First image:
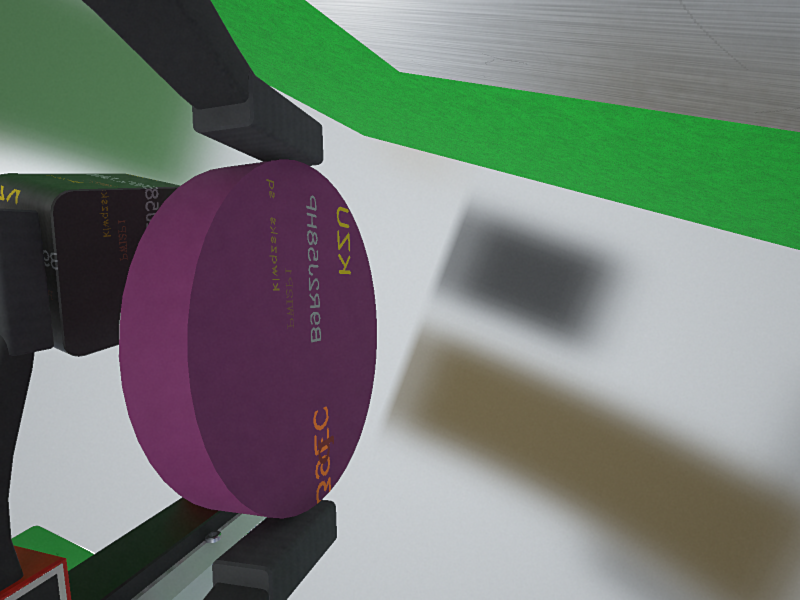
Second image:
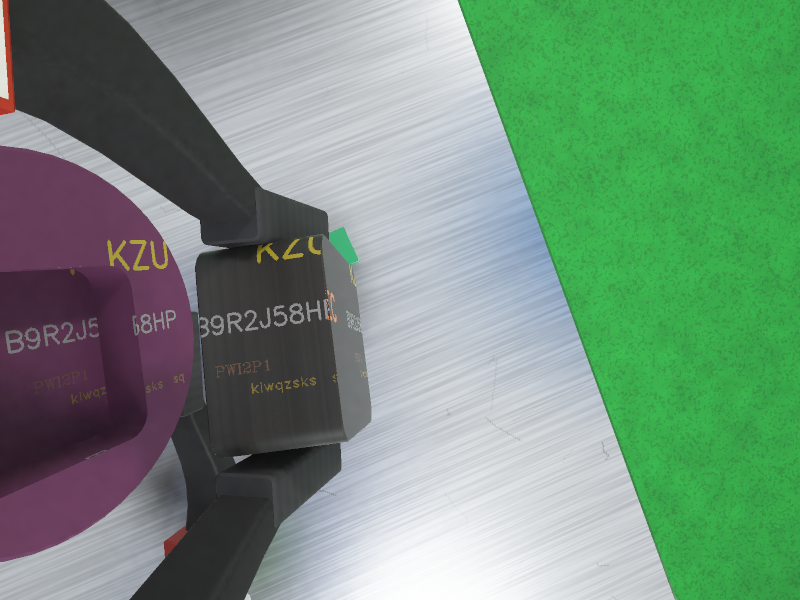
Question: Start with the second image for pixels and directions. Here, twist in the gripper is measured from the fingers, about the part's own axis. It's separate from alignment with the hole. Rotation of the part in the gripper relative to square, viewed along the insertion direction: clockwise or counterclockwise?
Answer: Clockwise
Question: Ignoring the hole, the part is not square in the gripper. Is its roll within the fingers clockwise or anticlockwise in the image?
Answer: Clockwise
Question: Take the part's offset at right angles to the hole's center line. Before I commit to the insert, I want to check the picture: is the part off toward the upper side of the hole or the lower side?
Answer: It's off toward the upper side in the picture.
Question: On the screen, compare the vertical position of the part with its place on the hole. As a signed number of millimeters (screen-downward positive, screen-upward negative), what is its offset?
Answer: -2.7 mm
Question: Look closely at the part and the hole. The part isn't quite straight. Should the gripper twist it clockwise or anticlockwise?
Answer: anticlockwise
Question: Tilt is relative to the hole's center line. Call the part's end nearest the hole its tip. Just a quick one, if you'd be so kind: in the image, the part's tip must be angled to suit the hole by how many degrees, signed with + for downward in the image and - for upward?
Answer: -7°
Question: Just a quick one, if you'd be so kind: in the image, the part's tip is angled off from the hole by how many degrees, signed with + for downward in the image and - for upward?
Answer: +7°
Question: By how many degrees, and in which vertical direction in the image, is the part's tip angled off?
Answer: 7° down
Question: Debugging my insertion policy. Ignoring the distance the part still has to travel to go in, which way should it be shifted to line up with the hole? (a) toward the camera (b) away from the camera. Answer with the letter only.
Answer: a
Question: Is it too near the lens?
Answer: No
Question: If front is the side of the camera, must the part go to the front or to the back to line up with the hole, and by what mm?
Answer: To the front, 19.2 mm.
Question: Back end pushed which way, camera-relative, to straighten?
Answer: Toward the camera.
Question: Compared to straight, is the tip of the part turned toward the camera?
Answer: Yes
